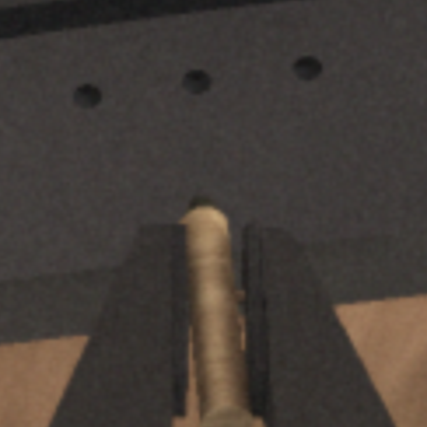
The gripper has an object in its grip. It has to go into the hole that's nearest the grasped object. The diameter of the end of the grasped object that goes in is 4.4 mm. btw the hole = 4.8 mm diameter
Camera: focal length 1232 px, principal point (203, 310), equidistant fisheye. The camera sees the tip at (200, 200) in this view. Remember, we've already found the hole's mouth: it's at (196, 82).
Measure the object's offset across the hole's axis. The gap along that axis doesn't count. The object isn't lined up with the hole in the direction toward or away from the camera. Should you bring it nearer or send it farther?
Nearer
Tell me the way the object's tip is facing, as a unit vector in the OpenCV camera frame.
[-0.08, -0.70, 0.71]
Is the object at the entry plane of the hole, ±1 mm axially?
No
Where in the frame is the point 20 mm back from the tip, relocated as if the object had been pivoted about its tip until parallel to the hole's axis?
(206, 297)
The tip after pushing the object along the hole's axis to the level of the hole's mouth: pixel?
(193, 96)
